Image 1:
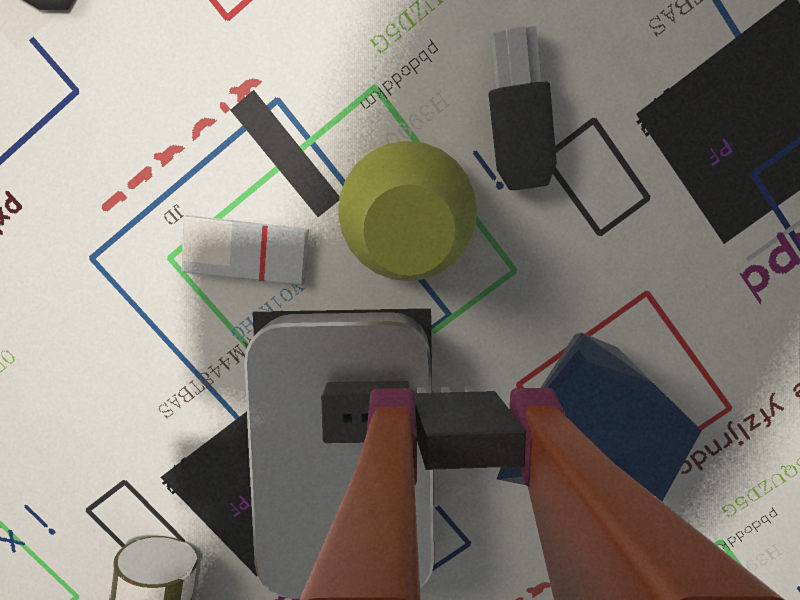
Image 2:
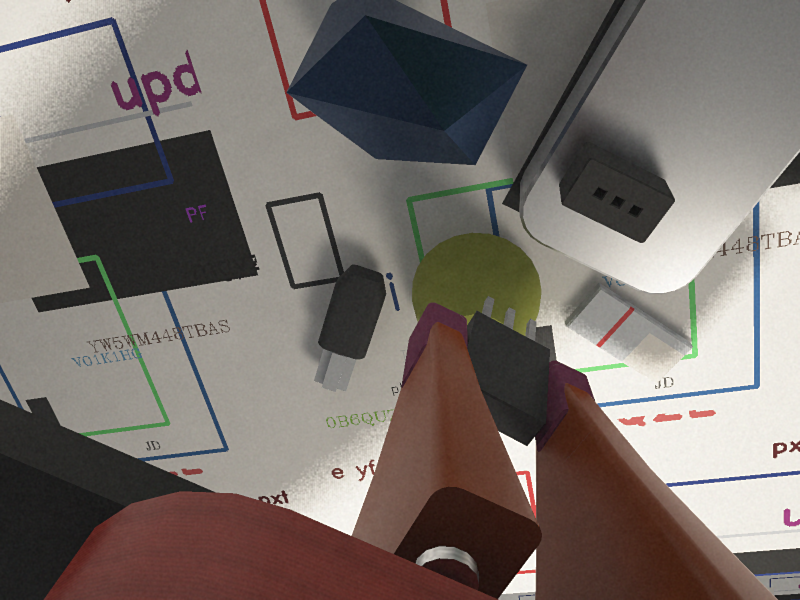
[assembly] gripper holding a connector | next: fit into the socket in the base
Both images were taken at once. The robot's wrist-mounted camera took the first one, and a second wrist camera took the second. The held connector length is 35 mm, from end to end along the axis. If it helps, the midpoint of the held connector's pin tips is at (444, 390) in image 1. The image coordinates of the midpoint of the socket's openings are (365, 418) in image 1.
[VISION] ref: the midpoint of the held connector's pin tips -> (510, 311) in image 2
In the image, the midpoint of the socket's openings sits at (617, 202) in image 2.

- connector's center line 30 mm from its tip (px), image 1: (470, 440)
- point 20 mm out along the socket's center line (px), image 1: (361, 443)
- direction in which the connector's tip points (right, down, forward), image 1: [-0.08, -0.14, 0.99]
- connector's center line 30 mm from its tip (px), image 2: (496, 396)
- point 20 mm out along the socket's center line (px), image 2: (628, 237)
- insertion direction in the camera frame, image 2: [0.15, -0.51, 0.84]
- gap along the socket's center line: 40 mm
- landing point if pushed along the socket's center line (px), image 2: (512, 229)
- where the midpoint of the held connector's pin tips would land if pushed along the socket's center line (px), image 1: (435, 349)

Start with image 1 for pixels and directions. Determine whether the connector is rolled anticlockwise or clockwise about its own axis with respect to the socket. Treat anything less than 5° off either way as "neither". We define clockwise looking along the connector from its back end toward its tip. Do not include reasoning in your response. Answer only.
neither

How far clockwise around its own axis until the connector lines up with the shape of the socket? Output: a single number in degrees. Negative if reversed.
-1

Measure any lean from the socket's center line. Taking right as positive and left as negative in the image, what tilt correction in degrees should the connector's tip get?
5°

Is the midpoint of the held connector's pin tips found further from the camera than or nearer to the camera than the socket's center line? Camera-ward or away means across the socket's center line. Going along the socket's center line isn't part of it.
nearer

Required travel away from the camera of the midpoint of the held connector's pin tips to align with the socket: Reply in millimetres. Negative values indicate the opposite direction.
19
